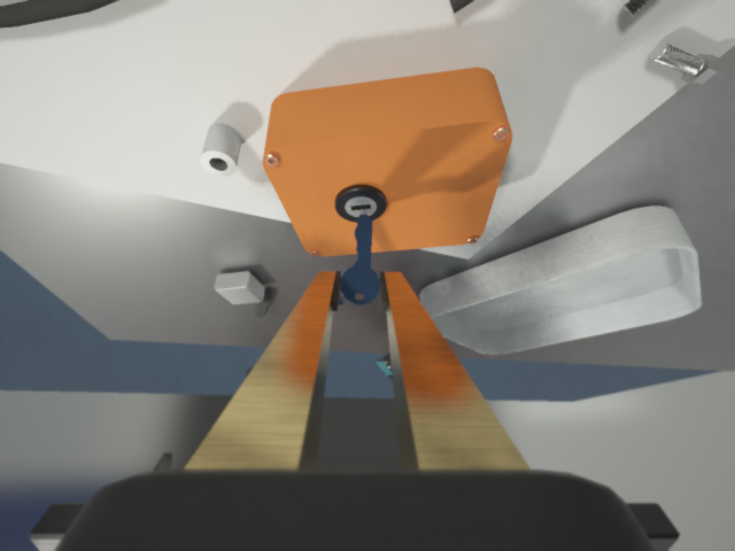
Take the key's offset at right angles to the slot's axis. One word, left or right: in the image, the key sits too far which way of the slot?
right
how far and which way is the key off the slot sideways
1 mm right
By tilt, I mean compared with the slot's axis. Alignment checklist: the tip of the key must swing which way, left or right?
left
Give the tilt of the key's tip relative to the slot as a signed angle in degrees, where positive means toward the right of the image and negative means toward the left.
+4°
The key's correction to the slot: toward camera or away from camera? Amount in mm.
Toward camera, 4 mm.
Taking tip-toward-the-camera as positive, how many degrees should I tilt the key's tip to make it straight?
-13 degrees
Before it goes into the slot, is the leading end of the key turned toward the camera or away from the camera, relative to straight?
toward
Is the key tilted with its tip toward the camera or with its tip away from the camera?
It's tilted 13° with its tip toward the camera.
